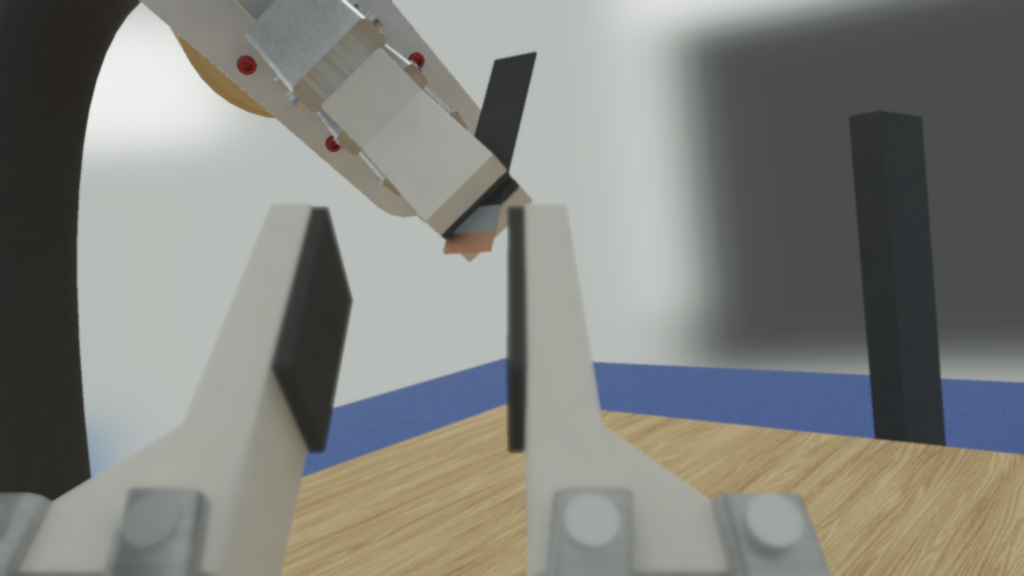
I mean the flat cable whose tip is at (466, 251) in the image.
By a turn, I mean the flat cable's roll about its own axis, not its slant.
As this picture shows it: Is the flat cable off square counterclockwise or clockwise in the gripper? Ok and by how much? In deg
clockwise, 4°
